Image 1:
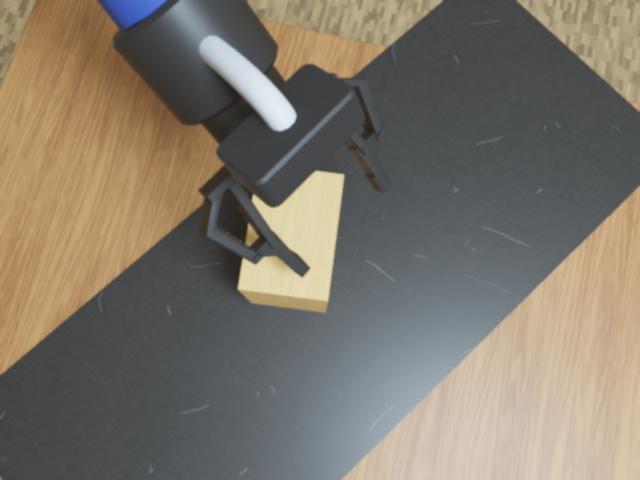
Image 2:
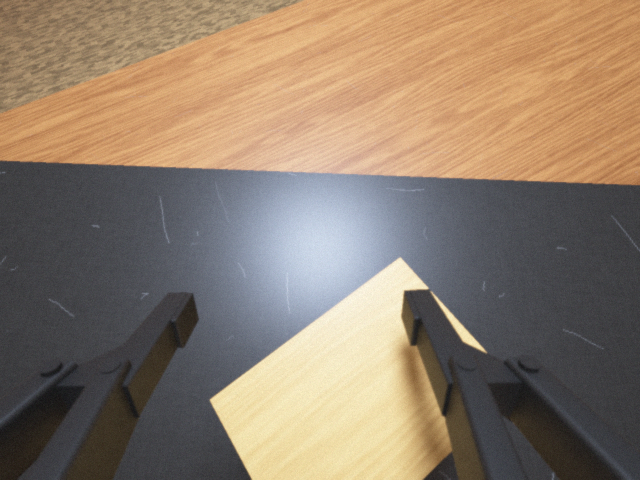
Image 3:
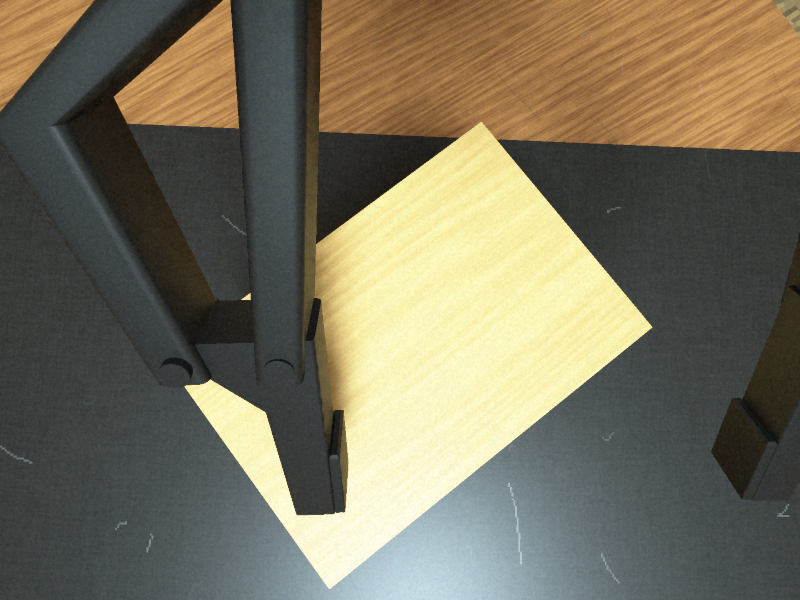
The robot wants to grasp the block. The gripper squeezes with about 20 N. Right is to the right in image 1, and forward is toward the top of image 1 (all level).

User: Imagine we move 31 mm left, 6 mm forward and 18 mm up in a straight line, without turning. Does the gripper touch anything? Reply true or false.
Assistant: false
